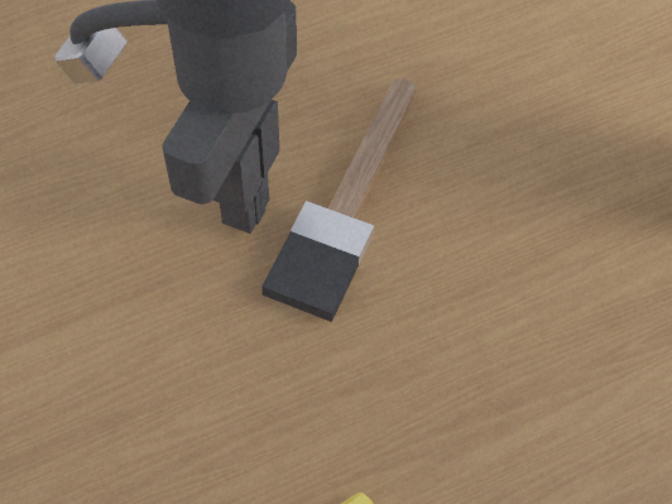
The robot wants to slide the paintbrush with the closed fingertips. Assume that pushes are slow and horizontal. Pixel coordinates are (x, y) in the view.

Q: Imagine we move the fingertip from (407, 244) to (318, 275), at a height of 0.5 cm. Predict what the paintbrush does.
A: It slides, and turns clockwise by about 15° (seen from above).
